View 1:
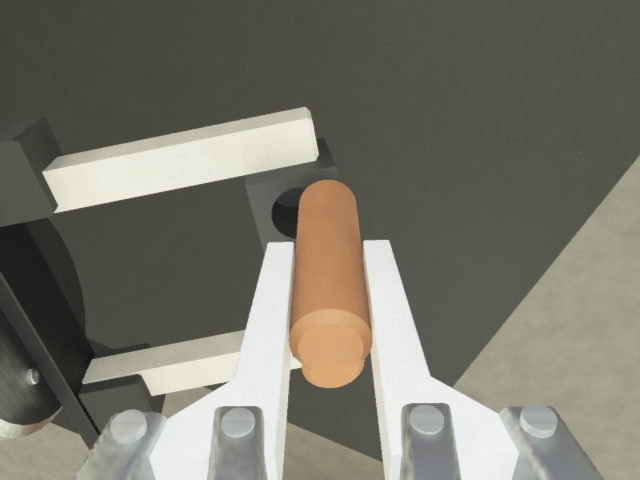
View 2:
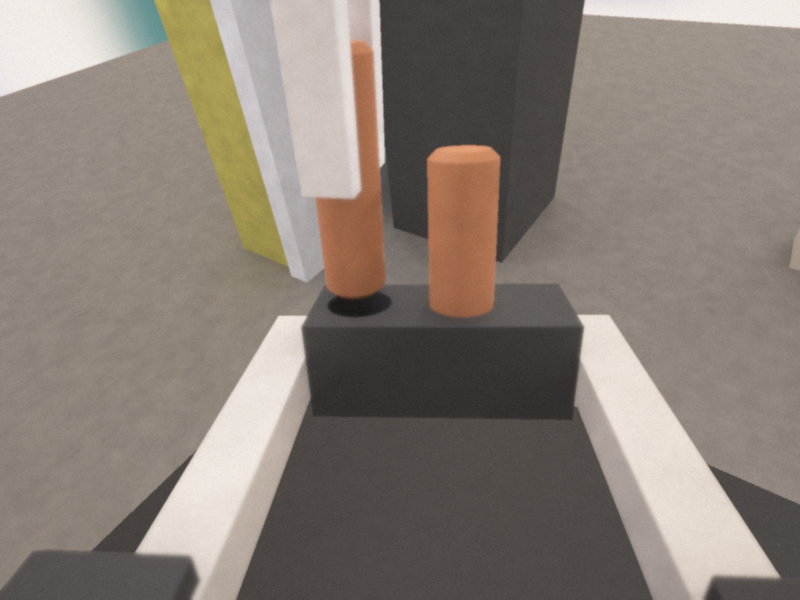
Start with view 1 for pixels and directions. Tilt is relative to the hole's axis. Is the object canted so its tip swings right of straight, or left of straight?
Right
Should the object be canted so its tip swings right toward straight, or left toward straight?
Left
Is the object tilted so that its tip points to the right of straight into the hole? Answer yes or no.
yes
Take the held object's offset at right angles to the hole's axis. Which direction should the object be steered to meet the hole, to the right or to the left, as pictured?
It should be steered to the left.
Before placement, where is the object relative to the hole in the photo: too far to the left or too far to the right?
It's too far to the right.
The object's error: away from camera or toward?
Toward the camera.
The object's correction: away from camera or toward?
Away from the camera.
